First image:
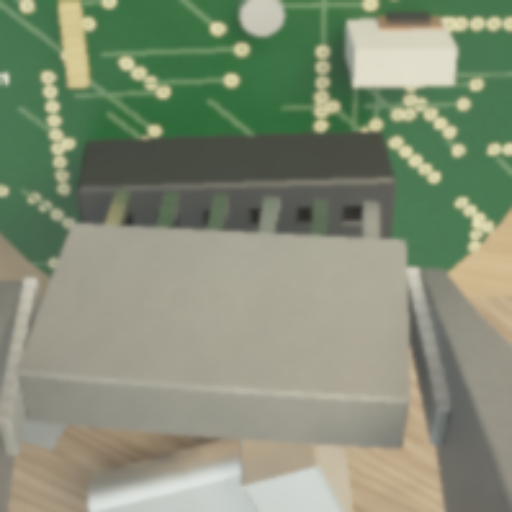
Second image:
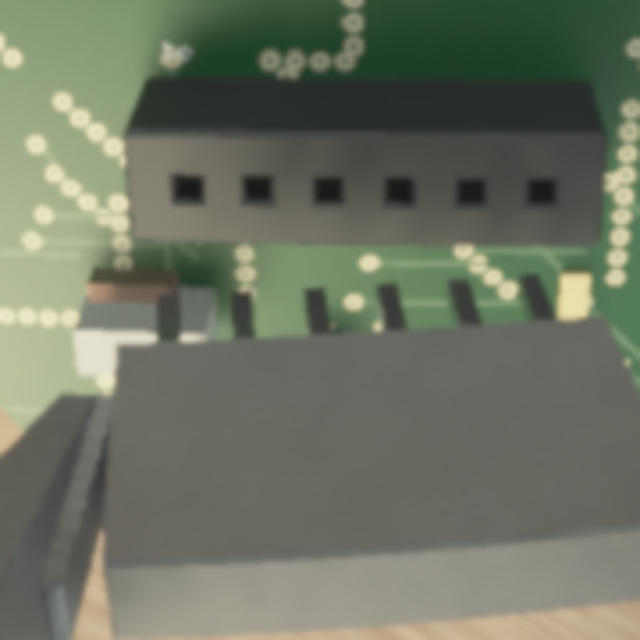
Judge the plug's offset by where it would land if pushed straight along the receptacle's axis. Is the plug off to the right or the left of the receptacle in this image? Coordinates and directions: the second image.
The left

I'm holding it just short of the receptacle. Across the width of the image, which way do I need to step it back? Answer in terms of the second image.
To the right.

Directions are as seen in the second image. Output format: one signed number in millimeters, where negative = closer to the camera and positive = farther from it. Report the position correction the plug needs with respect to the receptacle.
-5.7

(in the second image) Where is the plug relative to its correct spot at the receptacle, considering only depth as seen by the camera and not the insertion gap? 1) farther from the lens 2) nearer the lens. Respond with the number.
1

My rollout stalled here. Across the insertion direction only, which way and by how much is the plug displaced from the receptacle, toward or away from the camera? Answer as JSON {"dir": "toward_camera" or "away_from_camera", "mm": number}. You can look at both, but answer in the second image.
{"dir": "away_from_camera", "mm": 5.7}

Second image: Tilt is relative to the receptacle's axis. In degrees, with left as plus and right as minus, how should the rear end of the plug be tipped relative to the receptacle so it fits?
+7.6°

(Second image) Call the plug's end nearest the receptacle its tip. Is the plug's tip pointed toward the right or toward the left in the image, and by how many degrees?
Toward the left, 7.6°
